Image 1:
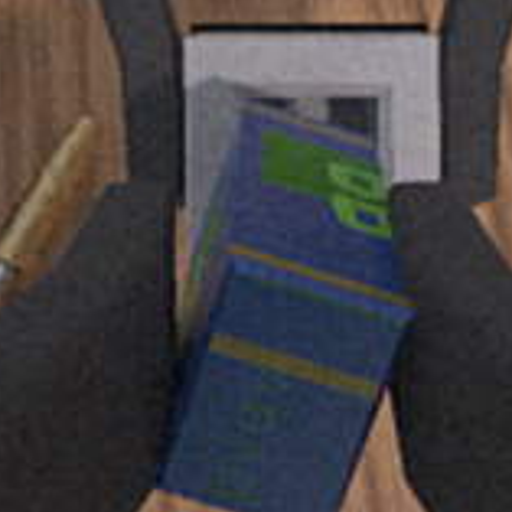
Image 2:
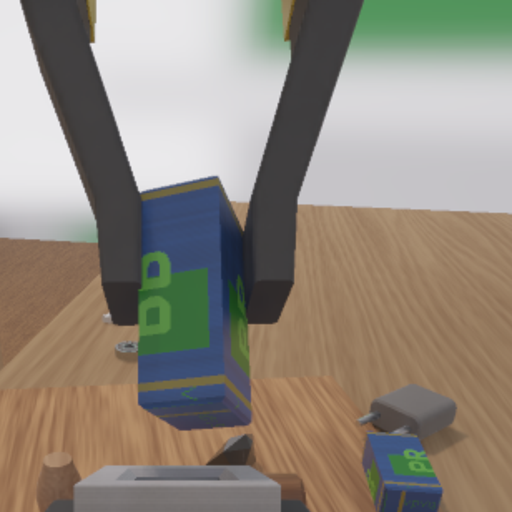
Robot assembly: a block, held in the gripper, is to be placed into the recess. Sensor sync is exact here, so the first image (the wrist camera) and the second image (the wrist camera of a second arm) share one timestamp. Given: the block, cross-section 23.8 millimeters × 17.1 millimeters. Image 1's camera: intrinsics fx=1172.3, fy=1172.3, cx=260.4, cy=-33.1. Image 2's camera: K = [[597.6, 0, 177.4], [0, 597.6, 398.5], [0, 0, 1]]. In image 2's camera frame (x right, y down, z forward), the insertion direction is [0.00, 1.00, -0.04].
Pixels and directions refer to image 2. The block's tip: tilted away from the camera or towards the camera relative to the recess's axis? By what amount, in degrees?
towards, 13°
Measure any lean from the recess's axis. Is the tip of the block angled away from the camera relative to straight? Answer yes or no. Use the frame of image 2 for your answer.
no
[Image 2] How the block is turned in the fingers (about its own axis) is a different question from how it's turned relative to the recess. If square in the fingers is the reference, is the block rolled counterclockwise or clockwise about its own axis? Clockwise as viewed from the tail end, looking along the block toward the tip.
clockwise
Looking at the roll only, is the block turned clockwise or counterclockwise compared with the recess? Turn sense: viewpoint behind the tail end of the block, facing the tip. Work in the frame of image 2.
clockwise
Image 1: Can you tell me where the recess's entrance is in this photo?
(312, 189)
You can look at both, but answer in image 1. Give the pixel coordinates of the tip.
(279, 199)
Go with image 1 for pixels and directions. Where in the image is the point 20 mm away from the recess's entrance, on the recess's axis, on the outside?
(315, 215)
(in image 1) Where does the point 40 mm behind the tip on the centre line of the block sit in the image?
(280, 361)
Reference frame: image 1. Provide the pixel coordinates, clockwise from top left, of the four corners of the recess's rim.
(245, 98), (378, 97), (380, 281), (246, 280)
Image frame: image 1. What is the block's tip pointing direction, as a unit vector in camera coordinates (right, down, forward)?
[0.02, -0.19, 0.98]
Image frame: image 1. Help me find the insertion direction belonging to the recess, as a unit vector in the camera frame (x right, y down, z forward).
[0.03, 0.03, 1.00]
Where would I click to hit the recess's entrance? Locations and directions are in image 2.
(177, 473)
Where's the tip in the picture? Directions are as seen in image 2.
(198, 418)
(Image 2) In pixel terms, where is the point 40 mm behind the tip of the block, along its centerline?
(195, 241)
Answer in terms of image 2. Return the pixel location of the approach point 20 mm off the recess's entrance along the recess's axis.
(177, 375)
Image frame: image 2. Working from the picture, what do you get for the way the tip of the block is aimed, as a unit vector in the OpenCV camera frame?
[0.01, 0.97, -0.25]
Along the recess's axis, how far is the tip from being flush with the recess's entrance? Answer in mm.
11.3 mm
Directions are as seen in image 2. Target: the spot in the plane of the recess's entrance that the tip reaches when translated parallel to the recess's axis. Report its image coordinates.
(199, 473)
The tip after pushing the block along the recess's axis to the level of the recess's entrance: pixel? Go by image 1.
(280, 185)
